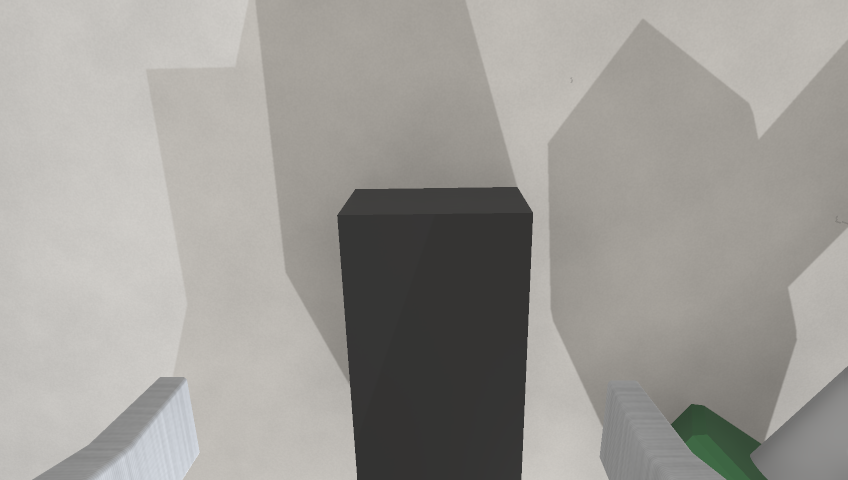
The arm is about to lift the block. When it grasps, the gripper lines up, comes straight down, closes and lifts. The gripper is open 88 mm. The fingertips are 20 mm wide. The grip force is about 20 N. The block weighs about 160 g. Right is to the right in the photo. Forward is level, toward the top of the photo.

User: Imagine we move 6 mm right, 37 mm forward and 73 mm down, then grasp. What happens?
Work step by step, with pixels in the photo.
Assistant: Open fingertips: (297, 180) and (570, 179)
Their height above the table: 11 mm
Way in: clear.
The fingers overlap it by 22 mm from their tips.
Width at the pads: 55 mm
Once gripped, the pads press on it head-on.
Weight: about 160 g
Center of mass: (437, 335), 47 mm horizontally from the middle of where it's gripped
The pads can hold that.
Answer: It's held firmly, and lifts cleanly.

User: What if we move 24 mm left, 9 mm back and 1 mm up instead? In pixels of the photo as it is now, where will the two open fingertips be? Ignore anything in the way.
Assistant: (87, 454) and (486, 460)
